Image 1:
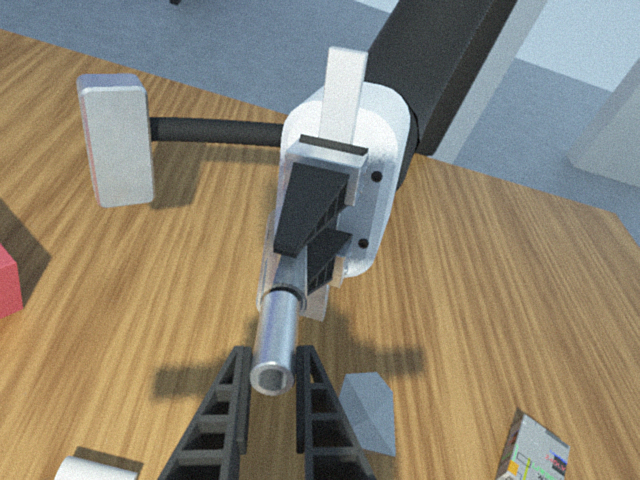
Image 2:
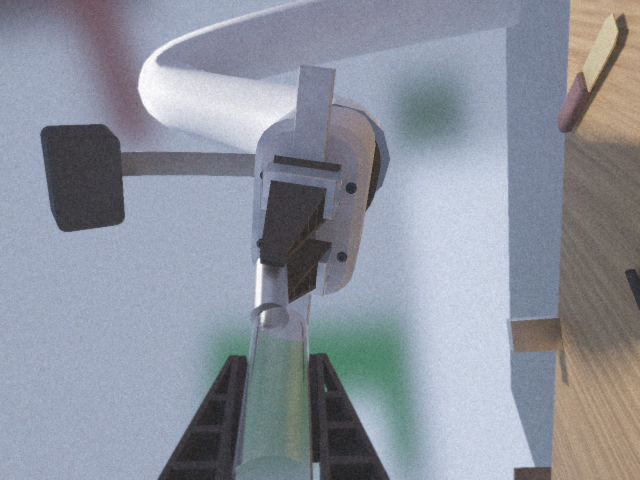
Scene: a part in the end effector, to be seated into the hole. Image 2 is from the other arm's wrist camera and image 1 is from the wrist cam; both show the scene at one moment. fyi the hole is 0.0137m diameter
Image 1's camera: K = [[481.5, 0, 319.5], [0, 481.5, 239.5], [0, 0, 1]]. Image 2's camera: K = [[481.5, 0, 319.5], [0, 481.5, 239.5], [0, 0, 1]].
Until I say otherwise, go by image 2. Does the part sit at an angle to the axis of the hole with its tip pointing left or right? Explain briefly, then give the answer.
Tip at x=269, y=318
20 mm back along its center line: x=270, y=282
If it were straight, that would be at x=272, y=284
The difference has a component of 2.1 px left
At about 2.94 px/mm, that's 2.1 / 2.94 = 0.7 mm
Its back end leans asin(0.7 / 20) = 2° that way, so its tip points right
=> Right

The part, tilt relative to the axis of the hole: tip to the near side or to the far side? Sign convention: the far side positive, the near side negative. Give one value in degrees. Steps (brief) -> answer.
Tip at x=269, y=318
20 mm back along its center line: x=270, y=282
If it were straight, that would be at x=272, y=284
The difference has a component of 1.1 px to the near side
At about 2.51 px/mm, that's 1.1 / 2.51 = 0.4 mm
Its back end leans asin(0.4 / 20) = 1° that way, so its tip points to the far side
=> 1

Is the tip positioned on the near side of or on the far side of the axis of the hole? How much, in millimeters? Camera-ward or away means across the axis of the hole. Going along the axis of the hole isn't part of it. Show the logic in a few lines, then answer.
Image 2: tip at x=269, y=318, hole at x=280, y=330
Image 1: tip at x=280, y=306, hole at x=281, y=303
Let g be the gap along the axis, d the offset away from image 2's camera, and s the offset to the right in image 2
s ≈ -3.4 mm
In image 2 it looks 3.4 mm out along the axis: 0.6 g - 0.8 d - 0.02 s = 3.4
In image 1 it looks -0.3 mm across the axis (right is positive): 1.0 d + 0.07 s = -0.3
Solving: g = 5.5 mm, d = -0.1 mm
=> 0.1 mm to the near side
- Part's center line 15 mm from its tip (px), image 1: x=276, y=339
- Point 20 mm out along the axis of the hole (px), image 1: x=278, y=348
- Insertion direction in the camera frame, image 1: [-0.02, -0.53, 0.85]
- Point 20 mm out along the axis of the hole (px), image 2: x=282, y=293
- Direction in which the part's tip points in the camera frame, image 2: [0.08, 0.46, -0.88]
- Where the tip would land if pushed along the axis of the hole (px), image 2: x=268, y=329
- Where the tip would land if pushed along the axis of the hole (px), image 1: x=281, y=295
